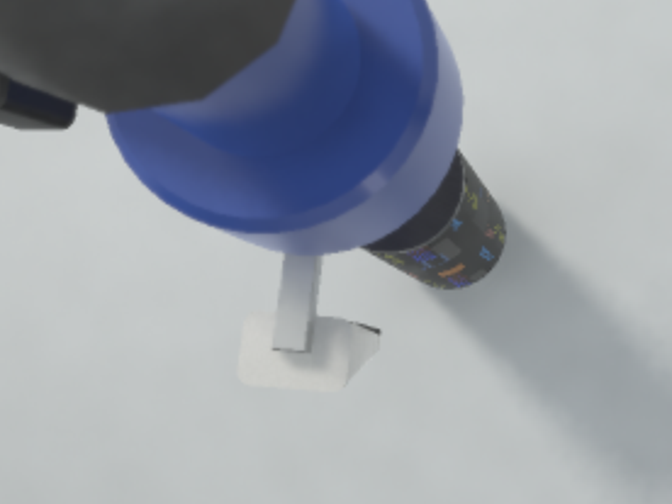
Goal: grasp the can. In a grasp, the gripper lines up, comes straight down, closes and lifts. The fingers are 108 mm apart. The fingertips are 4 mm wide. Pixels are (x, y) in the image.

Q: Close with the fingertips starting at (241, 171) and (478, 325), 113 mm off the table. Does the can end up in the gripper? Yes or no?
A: No
